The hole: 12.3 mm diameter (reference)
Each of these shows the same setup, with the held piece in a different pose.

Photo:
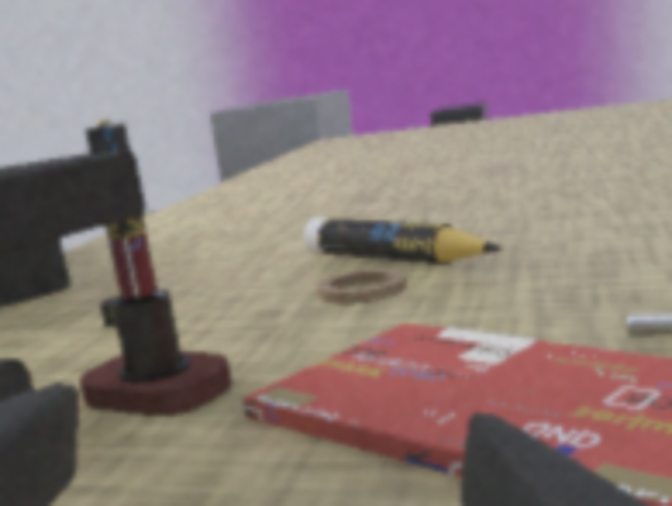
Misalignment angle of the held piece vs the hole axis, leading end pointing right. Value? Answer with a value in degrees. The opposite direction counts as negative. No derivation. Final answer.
0
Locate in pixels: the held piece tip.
[139, 292]

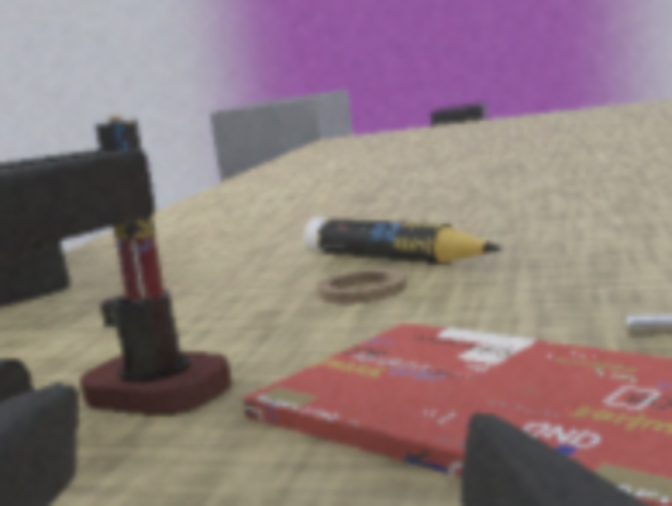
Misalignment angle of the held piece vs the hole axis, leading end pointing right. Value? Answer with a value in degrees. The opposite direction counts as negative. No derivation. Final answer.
-2
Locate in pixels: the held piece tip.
[145, 295]

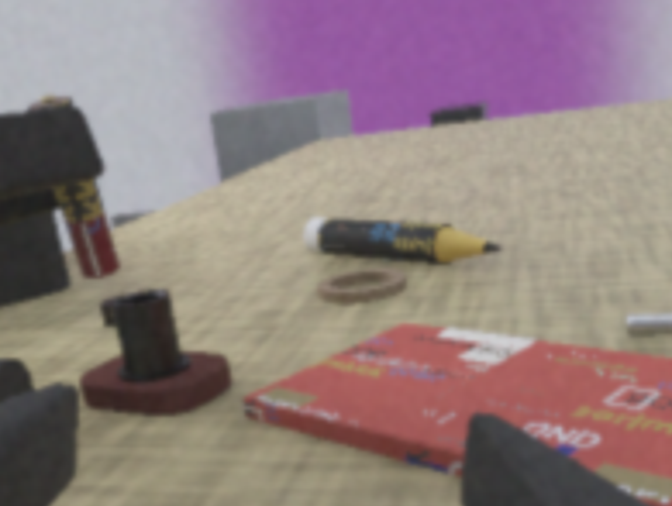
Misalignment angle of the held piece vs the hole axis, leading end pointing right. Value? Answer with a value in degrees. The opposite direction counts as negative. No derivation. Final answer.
+4
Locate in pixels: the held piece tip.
[101, 271]

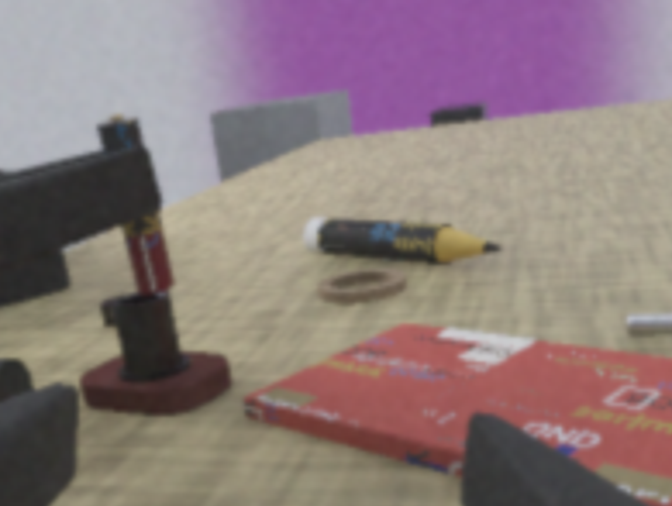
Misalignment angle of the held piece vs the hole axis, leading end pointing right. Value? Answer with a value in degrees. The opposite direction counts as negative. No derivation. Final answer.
+2
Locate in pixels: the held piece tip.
[156, 288]

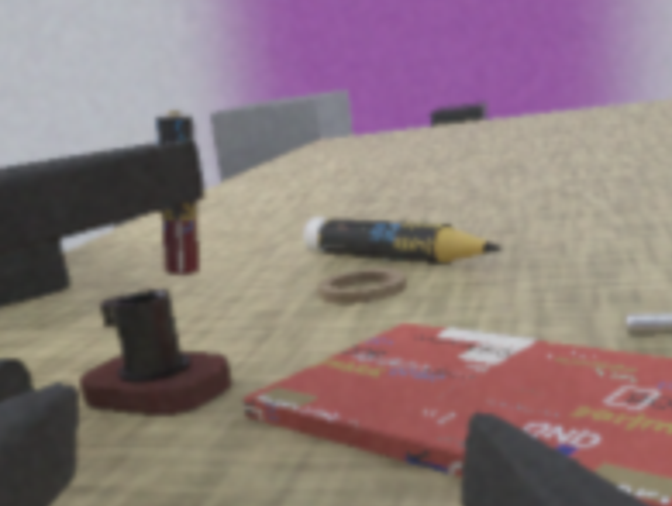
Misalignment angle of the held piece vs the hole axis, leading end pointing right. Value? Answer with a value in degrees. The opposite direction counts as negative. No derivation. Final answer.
-7
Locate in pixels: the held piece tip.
[182, 272]
